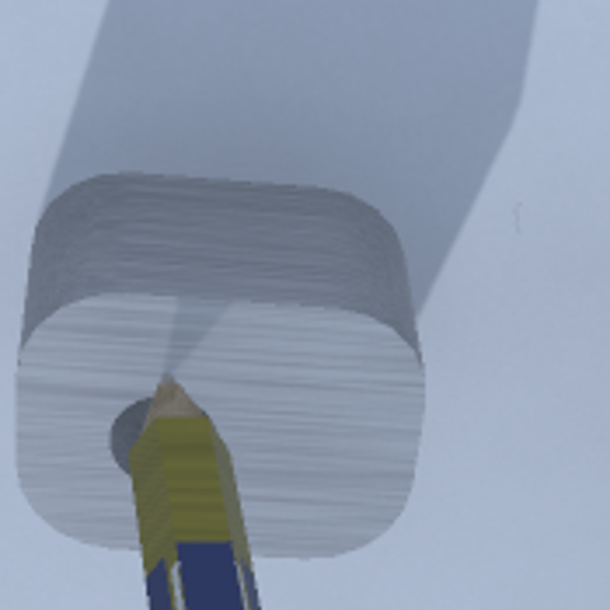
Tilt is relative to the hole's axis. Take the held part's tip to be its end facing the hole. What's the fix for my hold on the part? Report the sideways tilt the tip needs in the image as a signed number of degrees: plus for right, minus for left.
6°

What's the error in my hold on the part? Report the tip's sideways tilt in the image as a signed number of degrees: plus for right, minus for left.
-6°

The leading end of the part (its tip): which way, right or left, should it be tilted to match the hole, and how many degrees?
Right, 6°

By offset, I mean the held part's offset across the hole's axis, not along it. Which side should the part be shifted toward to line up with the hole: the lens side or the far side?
the far side

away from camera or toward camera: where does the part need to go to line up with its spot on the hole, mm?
away from camera, 8.0 mm

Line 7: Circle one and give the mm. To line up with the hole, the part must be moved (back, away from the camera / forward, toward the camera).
Back, away from the camera, 8.0 mm
